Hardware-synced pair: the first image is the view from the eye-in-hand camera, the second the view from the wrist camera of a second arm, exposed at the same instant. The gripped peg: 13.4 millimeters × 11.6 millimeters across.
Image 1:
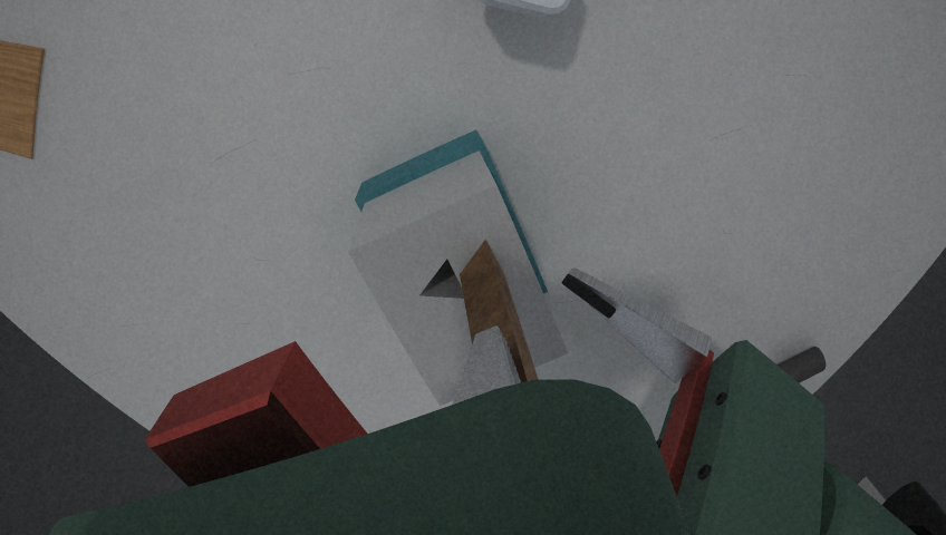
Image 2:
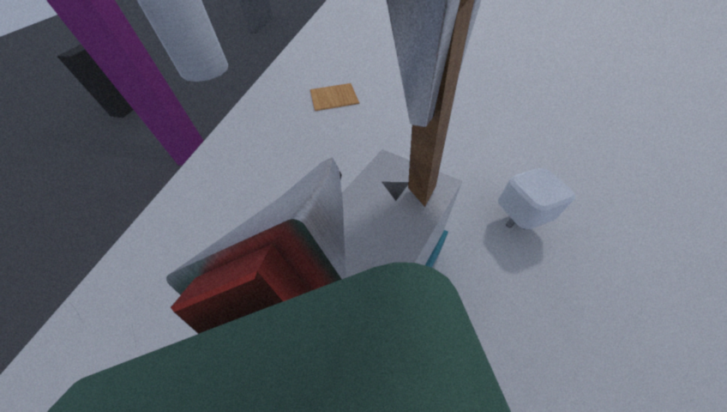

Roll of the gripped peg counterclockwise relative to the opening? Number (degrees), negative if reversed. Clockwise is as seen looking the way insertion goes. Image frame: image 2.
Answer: 3
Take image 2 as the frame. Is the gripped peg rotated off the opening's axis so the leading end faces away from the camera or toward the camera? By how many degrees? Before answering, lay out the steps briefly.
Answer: Leading end at (422, 193)
30 mm back along its center line: (429, 146)
If it were straight, that would be at (434, 142)
The difference has a component of 4.1 px toward the camera
At about 1.68 px/mm, that's 4.1 / 1.68 = 2.4 mm
Its back end leans asin(2.4 / 30) = 5° that way, so its leading end points away from the camera
Final answer: away, 5°
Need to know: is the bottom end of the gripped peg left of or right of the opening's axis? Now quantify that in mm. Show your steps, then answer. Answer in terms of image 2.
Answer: Leading end at (422, 193), opening at (395, 188)
Gap along the axis ≈ 1.8 mm
Pushed straight in, it lands at (422, 196)
Its miss has a component of 27.6 px right
Scale that way ≈ 2.09 px/mm
Offset = 27.6 / 2.09 = 13.2 mm
Final answer: right, 13.2 mm
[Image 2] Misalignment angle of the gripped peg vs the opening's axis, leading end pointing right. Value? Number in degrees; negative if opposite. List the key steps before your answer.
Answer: Leading end at (422, 193)
30 mm back along its center line: (429, 146)
If it were straight, that would be at (434, 142)
The difference has a component of 4.1 px left
At about 2.7 px/mm, that's 4.1 / 2.7 = 1.5 mm
Its back end leans asin(1.5 / 30) = 3° that way, so its leading end points right
Final answer: 3
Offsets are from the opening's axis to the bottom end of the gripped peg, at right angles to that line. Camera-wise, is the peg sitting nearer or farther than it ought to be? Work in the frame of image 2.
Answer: nearer
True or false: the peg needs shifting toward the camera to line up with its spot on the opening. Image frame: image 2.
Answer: False
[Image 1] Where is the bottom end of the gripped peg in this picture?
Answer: (483, 262)
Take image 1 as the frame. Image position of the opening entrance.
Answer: (444, 284)
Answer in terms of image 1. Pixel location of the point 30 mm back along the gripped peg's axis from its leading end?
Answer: (499, 322)
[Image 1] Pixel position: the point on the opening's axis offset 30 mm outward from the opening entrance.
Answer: (449, 337)
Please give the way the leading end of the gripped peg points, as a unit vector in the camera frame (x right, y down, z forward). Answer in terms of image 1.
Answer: [-0.11, -0.49, 0.87]
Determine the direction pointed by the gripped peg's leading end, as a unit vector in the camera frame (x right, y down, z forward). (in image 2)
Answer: [0.10, 0.56, 0.82]
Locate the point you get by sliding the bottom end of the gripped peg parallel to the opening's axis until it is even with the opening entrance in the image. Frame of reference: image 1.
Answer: (482, 260)
